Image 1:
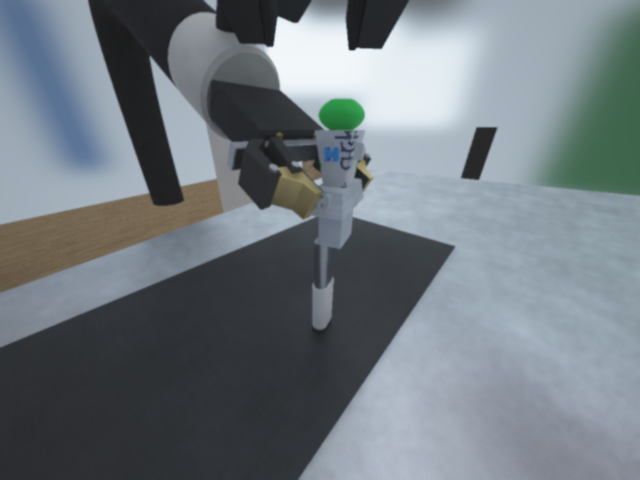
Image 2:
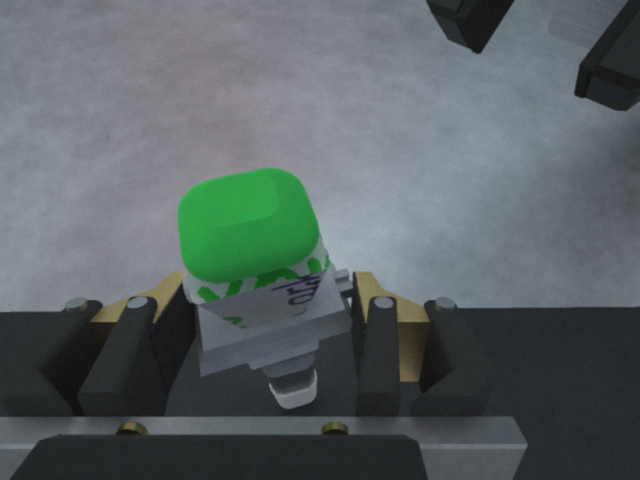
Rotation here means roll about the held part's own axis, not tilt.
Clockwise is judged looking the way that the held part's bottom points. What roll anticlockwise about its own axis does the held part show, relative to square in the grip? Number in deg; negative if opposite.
17
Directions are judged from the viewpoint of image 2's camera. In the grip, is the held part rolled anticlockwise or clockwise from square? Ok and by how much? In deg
Anticlockwise, 17°
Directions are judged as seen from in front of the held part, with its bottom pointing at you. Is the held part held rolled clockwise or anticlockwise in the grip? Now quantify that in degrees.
Clockwise, 17°
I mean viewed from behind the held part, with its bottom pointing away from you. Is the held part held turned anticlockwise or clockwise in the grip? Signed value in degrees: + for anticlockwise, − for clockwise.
17
